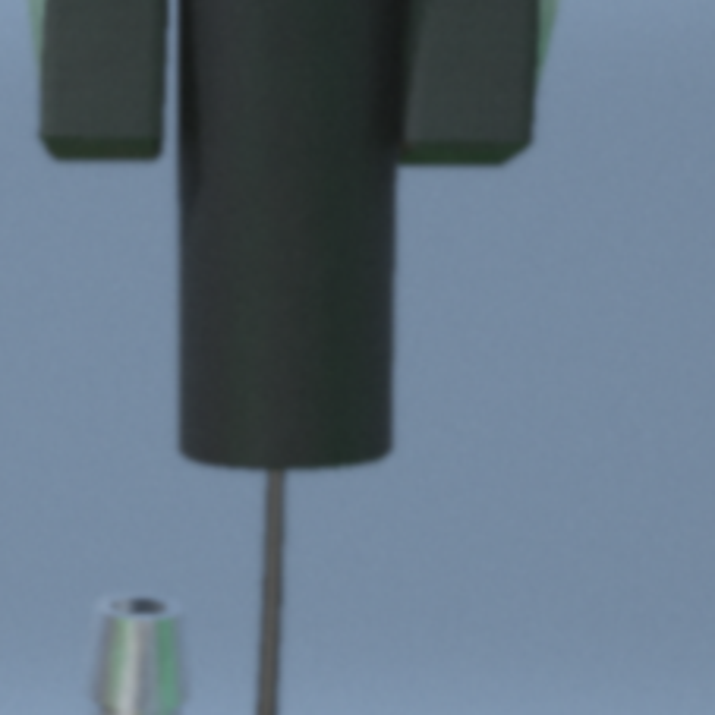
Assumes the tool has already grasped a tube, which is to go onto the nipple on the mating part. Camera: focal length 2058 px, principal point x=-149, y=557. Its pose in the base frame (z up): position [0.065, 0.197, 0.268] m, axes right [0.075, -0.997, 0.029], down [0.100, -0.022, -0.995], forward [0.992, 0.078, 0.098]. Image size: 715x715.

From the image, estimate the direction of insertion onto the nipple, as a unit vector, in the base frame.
[0.36, 0.00, -0.93]

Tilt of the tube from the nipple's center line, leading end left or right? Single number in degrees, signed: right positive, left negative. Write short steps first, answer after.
Leading end at x=284, y=454
20 mm back along its center line: x=286, y=119
If it were straight, that would be at x=304, y=120
The difference has a component of 16.7 px left
At about 17.37 px/mm, that's 16.7 / 17.37 = 1.0 mm
Its back end leans asin(1.0 / 20) = 3° that way, so its leading end points right
=> 3

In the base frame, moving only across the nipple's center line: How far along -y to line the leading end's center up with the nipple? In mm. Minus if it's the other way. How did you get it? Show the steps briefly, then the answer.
Move right ≈ -8.5 mm, along [-0.09, -1.00, -0.04]
Move farther from the camera ≈ 3.1 mm, along [0.93, -0.10, 0.36]
y: -8.5 × -1.0 + 3.1 × -0.1 = 8.2 mm
=> -8.2

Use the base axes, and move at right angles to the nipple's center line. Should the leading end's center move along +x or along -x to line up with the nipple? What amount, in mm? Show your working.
Move right ≈ -8.5 mm, along [-0.09, -1.00, -0.04]
Move farther from the camera ≈ 3.1 mm, along [0.93, -0.10, 0.36]
x: -8.5 × -0.09 + 3.1 × 0.93 = 3.6 mm
=> +x, 3.6 mm

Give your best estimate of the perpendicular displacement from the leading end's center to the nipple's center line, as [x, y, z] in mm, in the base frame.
[3.6, 8.2, 1.4]

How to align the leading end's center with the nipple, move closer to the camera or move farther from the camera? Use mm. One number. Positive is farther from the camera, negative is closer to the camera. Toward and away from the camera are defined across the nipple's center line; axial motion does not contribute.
3.1

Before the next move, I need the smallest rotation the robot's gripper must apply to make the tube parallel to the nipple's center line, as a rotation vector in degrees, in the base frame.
[2, -4, 1]

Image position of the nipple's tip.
x=139, y=606

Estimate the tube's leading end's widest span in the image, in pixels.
214 px

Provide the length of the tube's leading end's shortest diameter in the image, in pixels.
34 px

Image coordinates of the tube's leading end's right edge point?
x=392, y=453

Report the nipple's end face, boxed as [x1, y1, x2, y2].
[94, 593, 185, 619]

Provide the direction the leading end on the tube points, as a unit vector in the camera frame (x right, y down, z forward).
[0.04, 0.98, 0.21]

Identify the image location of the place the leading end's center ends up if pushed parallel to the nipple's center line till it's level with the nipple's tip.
x=274, y=627
